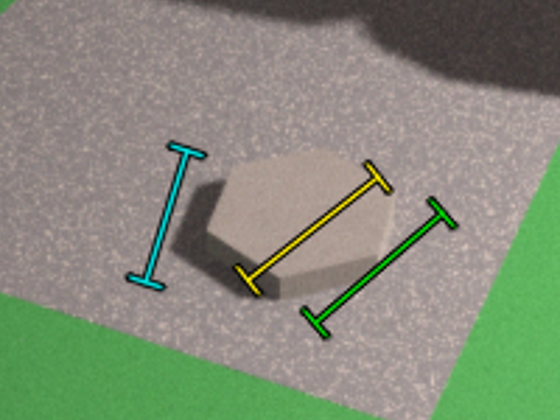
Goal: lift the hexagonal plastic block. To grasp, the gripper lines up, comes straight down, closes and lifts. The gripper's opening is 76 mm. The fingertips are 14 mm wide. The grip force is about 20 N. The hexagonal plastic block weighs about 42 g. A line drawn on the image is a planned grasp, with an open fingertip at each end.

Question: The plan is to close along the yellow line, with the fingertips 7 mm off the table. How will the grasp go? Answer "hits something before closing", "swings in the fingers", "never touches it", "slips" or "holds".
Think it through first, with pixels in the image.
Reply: Open fingertips: (247, 280) and (378, 177)
Way in: clear.
The fingers overlap it by 6 mm from their tips.
Width at the pads: 65 mm
Once gripped, the pads press on it head-on.
Weight: about 42 g
Center of mass: (303, 220), 6 mm horizontally from the middle of where it's gripped
The pads can hold that.
Answer: holds
